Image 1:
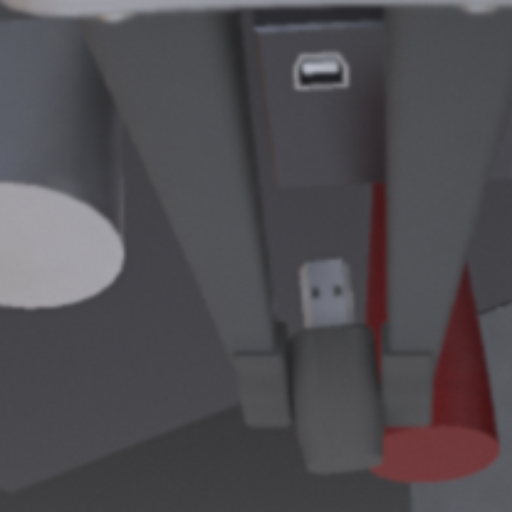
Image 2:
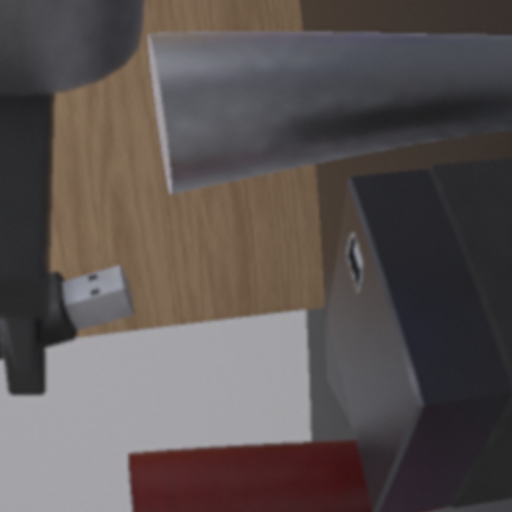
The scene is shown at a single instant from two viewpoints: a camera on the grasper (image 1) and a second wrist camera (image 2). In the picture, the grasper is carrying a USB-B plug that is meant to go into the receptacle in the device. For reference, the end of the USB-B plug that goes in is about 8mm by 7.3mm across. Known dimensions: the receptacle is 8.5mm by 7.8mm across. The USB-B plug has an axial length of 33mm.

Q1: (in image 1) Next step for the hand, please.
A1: Tilt the USB-B plug's rear end 4° left and 9° toward the camera, pivoting on its tip. Then slide it straight in.
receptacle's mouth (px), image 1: [320, 70]
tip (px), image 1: [324, 268]
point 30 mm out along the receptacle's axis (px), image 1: [323, 197]
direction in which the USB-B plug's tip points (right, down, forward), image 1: [-0.11, -0.96, 0.27]
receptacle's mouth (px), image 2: [355, 260]
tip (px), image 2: [127, 287]
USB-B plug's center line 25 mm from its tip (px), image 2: [5, 322]
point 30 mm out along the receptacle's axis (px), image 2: [203, 278]
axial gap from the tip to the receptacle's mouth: 44.6 mm
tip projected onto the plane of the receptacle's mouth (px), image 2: [354, 260]
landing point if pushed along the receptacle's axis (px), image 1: [319, 71]
